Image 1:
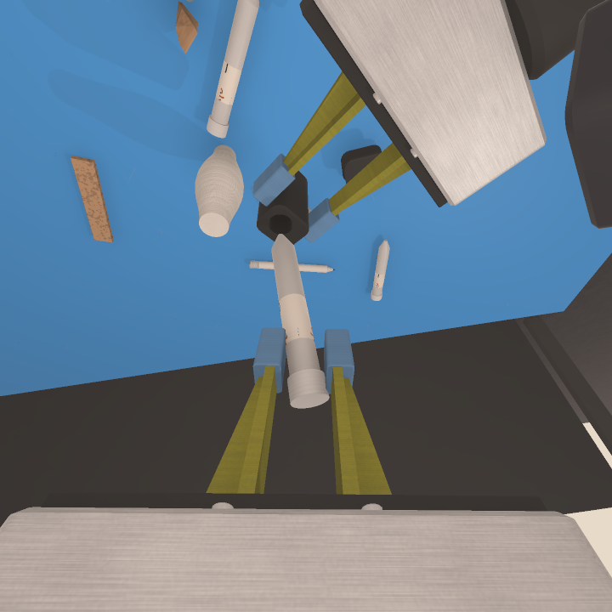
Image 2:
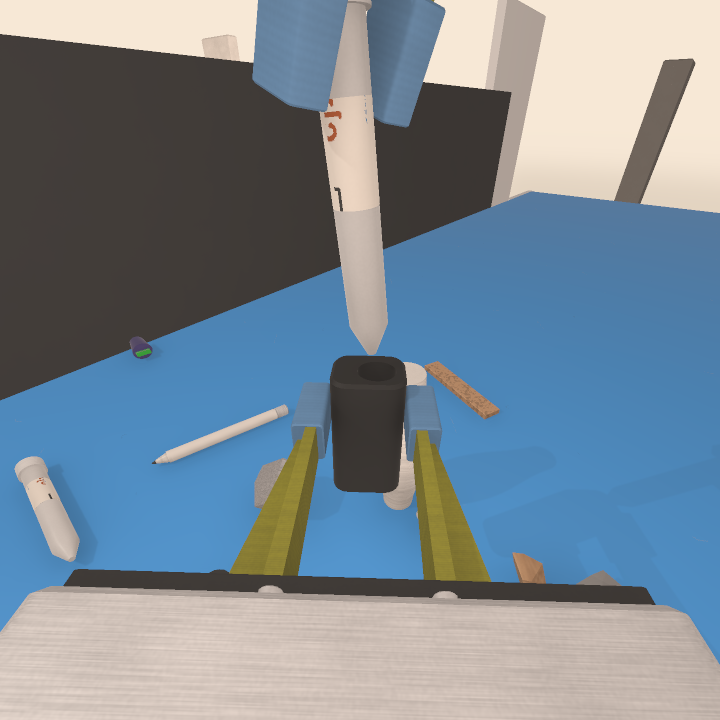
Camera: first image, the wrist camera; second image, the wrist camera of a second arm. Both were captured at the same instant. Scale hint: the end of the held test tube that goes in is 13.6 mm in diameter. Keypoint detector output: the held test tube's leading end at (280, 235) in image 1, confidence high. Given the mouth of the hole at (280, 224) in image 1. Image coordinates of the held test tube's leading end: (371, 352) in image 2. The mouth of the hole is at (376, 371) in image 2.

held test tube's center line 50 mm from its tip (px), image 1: (292, 301)
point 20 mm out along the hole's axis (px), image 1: (279, 247)
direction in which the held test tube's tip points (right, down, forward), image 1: [-0.18, -0.80, 0.57]
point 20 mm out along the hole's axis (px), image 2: (378, 321)
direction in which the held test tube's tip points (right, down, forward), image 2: [0.09, 0.81, 0.57]
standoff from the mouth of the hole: 6.8 mm
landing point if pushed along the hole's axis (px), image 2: (371, 368)
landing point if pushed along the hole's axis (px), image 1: (281, 228)
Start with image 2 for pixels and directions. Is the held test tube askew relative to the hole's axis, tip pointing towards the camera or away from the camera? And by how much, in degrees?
away, 6°
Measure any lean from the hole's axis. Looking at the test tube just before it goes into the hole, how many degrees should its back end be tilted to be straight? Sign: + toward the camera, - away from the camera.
-6°
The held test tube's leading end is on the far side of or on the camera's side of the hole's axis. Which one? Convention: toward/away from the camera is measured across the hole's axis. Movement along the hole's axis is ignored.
far side
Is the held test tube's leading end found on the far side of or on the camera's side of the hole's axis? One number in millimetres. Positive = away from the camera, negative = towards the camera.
1.9
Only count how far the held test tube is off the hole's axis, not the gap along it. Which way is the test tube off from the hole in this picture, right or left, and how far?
Left, 2.1 mm
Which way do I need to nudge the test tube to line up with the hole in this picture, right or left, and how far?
Right, 2.1 mm
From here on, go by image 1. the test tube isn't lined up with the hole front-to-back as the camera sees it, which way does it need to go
forward, toward the camera
